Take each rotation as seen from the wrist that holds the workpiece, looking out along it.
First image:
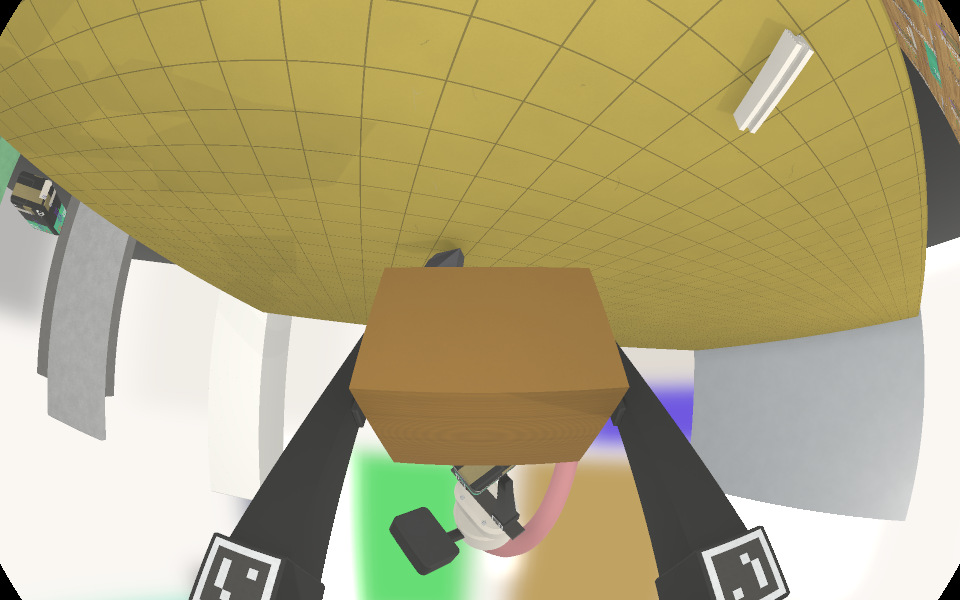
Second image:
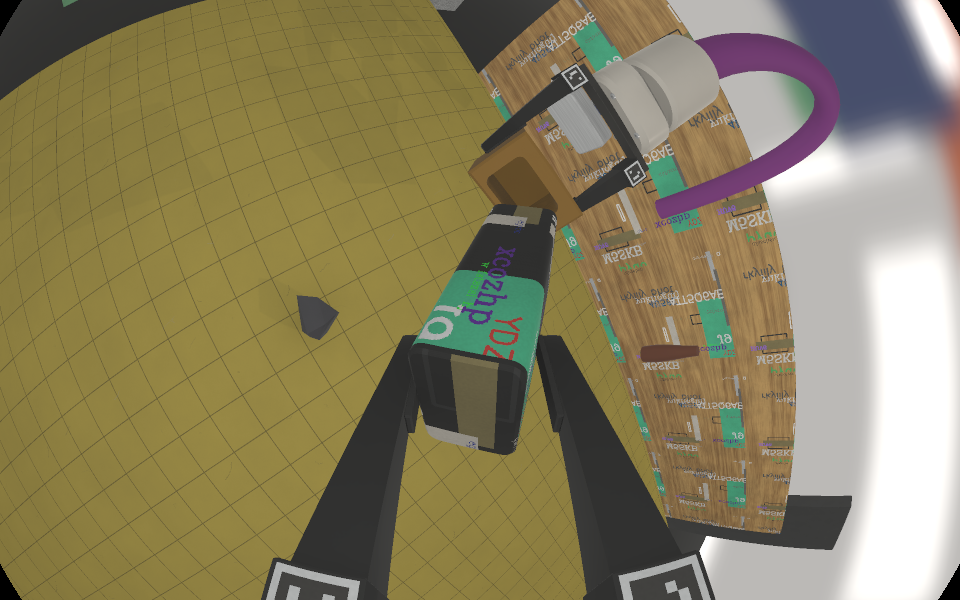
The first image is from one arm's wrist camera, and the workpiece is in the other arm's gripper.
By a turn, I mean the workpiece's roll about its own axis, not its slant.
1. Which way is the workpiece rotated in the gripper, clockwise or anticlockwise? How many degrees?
Anticlockwise, 1°
